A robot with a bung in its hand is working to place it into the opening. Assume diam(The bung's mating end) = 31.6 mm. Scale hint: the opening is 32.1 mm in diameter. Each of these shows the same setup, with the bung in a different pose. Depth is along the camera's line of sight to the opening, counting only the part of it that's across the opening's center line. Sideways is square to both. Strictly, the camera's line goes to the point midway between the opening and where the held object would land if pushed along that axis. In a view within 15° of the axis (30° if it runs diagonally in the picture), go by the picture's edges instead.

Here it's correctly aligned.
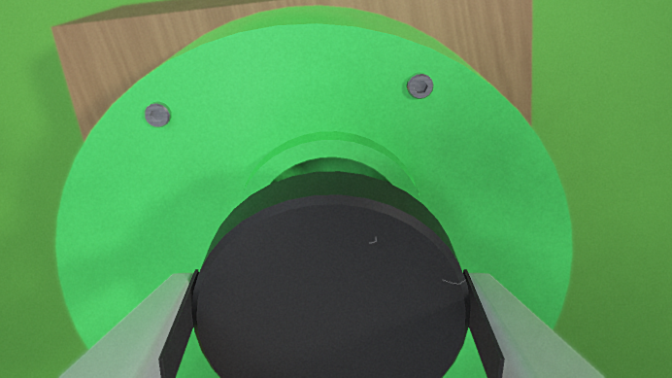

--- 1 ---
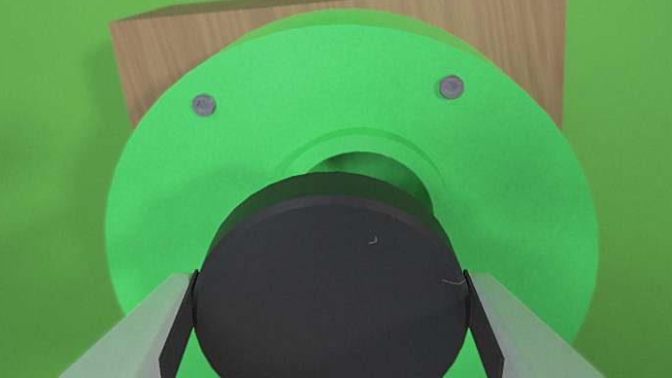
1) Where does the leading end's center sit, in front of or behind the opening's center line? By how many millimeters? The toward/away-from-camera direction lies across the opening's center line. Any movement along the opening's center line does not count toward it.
in front, 0.6 mm
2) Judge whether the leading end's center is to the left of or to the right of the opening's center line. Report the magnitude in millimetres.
left, 6.2 mm
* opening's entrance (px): (360, 218)

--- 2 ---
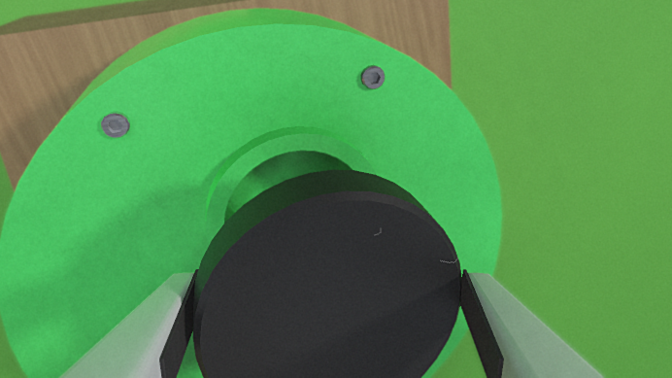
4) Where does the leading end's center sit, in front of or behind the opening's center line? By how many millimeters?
in front, 0.2 mm
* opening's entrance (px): (298, 218)

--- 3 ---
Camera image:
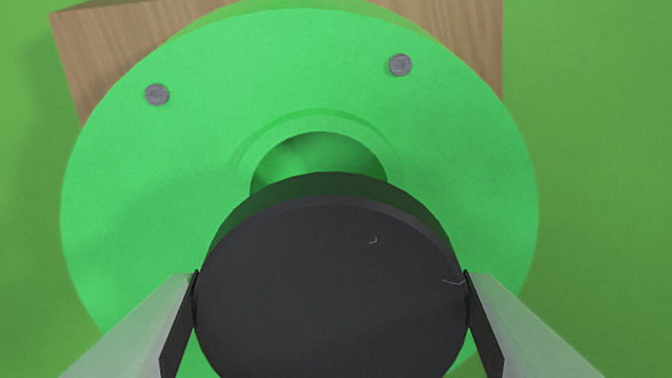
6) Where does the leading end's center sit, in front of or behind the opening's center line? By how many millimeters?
behind, 1.6 mm
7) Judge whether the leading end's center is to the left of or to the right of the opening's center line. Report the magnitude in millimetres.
right, 1.9 mm
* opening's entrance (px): (319, 195)

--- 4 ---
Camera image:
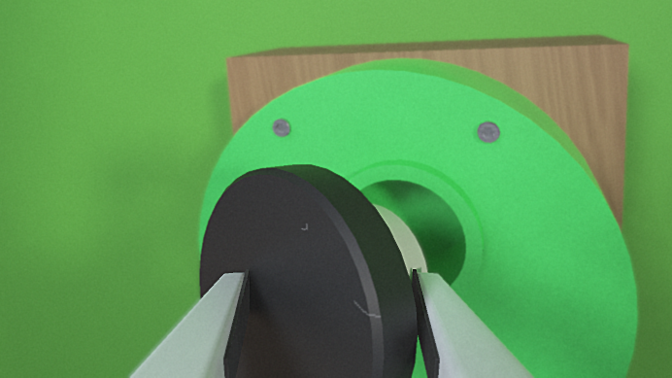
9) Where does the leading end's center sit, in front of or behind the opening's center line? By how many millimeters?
in front, 6.3 mm
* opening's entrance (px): (400, 240)

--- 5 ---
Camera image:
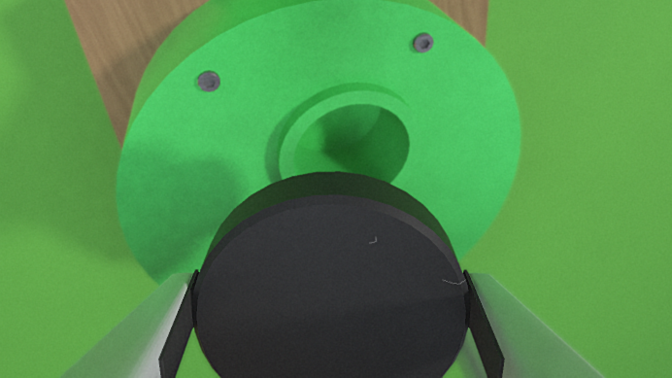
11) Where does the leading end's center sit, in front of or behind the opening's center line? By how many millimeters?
in front, 7.5 mm
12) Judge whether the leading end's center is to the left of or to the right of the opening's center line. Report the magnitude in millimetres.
left, 11.0 mm
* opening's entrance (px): (352, 155)

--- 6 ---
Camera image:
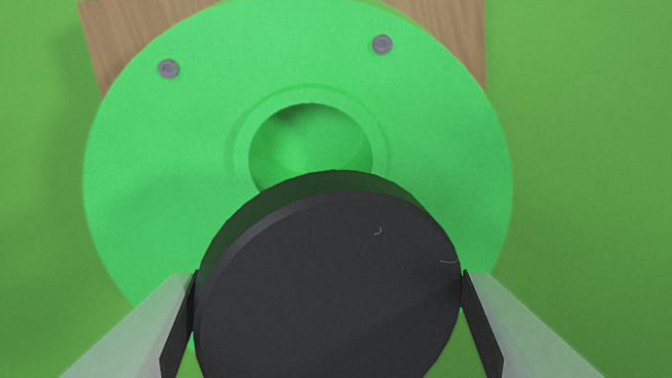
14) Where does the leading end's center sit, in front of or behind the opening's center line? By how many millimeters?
behind, 4.0 mm
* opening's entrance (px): (310, 162)
